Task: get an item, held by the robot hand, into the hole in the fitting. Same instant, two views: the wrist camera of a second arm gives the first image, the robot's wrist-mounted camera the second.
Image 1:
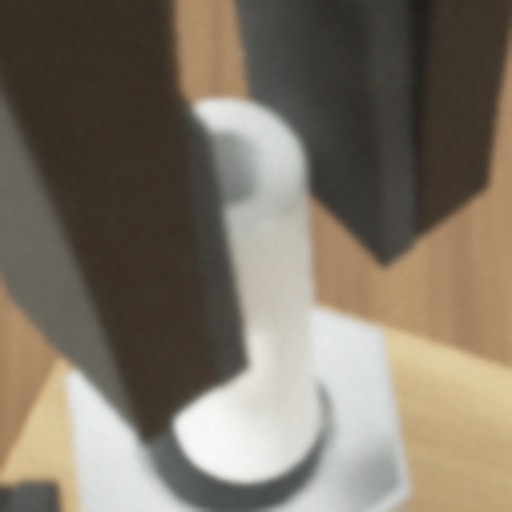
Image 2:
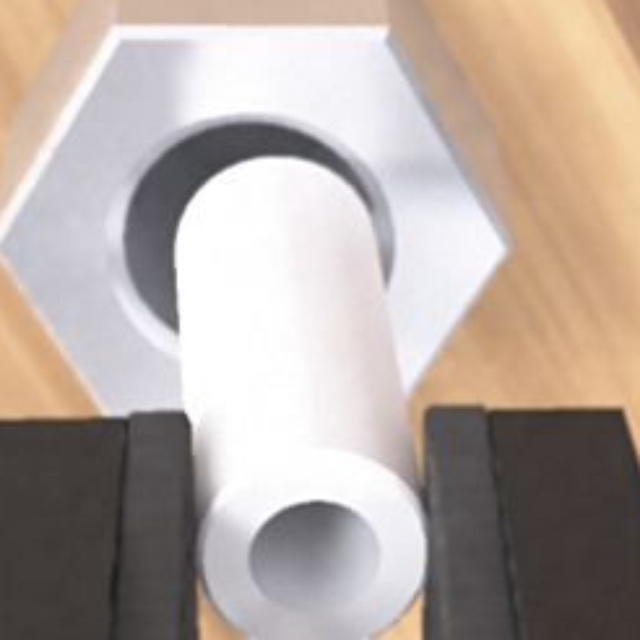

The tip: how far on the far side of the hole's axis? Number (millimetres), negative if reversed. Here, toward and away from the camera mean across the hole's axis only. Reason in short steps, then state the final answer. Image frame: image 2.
Image 2: tip at (276, 250), hole at (250, 247)
Image 1: tip at (248, 416), hole at (235, 430)
Let g be the gap along the axis, d the offset away from image 2's camera, and s the offset to the right in image 2
s ≈ 1.1 mm
In image 2 it looks 0.1 mm out along the axis: 0.42 g + 0.91 d - 0.01 s = 0.1
In image 1 it looks 0.6 mm out along the axis: 0.45 g - 0.79 d + 0.41 s = 0.6
Solving: g = 0.3 mm, d = 0.0 mm
So: 0.0
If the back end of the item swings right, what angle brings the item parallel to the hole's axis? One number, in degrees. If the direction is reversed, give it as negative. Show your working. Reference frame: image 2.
Tip at (276, 250)
20 mm back along its center line: (303, 470)
If it were straight, that would be at (279, 471)
The difference has a component of 24.1 px right
At about 26.29 px/mm, that's 24.1 / 26.29 = 0.9 mm
Its back end leans asin(0.9 / 20) = 3° that way, so its tip points left
So: -3
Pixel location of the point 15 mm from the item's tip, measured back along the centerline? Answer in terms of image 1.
(234, 288)
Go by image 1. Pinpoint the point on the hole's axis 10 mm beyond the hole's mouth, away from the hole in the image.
(219, 353)
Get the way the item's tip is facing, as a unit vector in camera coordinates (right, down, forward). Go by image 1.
[-0.04, 0.40, 0.92]
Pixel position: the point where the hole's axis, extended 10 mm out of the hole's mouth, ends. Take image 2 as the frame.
(250, 350)
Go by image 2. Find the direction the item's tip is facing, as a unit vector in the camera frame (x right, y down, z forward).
[-0.06, -0.52, 0.85]
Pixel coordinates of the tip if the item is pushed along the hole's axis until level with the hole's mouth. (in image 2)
(276, 246)
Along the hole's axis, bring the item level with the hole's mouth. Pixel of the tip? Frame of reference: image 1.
(249, 419)
